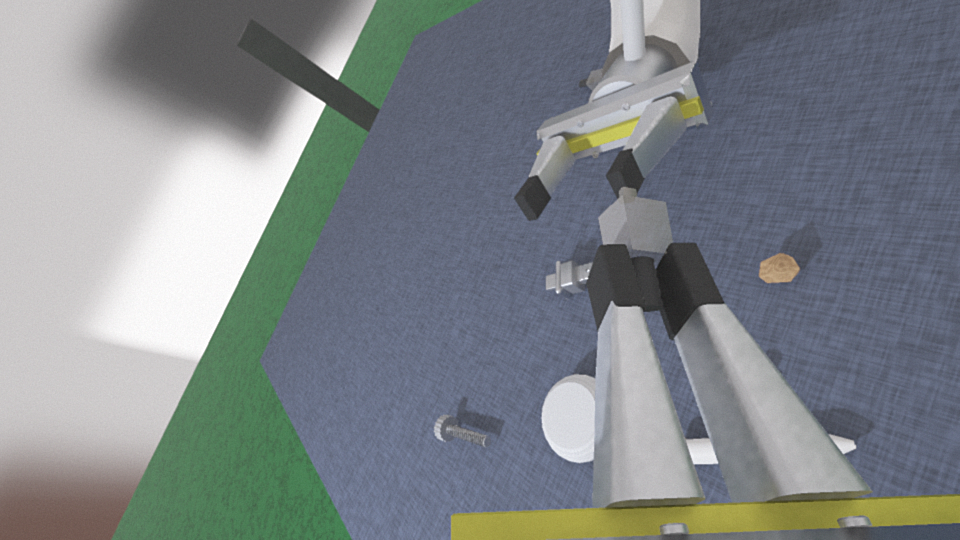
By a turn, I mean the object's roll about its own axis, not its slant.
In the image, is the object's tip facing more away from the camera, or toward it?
Away
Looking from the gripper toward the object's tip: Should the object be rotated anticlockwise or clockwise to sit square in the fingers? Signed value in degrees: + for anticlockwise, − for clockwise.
16
